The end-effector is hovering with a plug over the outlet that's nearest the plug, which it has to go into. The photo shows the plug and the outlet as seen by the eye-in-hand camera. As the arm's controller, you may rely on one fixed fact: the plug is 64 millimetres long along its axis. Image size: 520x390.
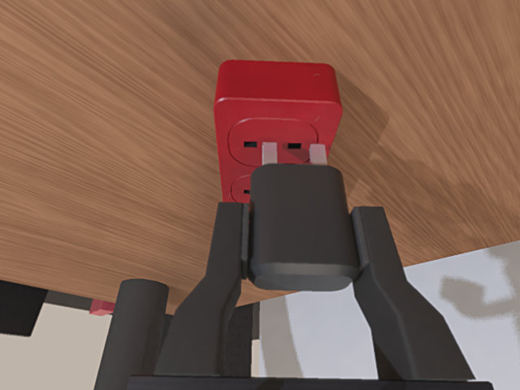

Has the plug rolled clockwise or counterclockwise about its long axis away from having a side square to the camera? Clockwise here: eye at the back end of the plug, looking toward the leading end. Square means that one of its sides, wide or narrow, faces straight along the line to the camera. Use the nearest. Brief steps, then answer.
Across its leading end, its midline runs from [262, 144] to [323, 146]
Square to the camera, that would run from [262, 148] to [324, 142]
So it's rolled about 10° clockwise
=> Clockwise
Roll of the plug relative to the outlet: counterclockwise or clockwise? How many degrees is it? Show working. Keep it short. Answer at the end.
Across its leading end, its midline runs from [262, 144] to [323, 146]
Matched to the outlet, that would run from [262, 144] to [323, 146]
So it's rolled about 0°
=> 0°
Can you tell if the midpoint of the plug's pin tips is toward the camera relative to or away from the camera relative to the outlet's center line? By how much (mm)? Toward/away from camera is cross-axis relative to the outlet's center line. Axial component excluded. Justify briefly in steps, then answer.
Leading end at [293, 145], outlet at [272, 145]
Gap along the axis ≈ 7.4 mm
Pushed straight in, it lands at [292, 134]
Its miss has a component of 10.1 px toward the camera
Scale that way ≈ 1.43 px/mm
Offset = 10.1 / 1.43 = 7.1 mm
=> Toward, 7.1 mm
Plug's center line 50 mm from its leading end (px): [299, 245]
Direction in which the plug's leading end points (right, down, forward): [0.02, -0.84, 0.55]
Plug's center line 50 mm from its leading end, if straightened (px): [299, 245]
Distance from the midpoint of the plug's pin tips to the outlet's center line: 12.1 mm
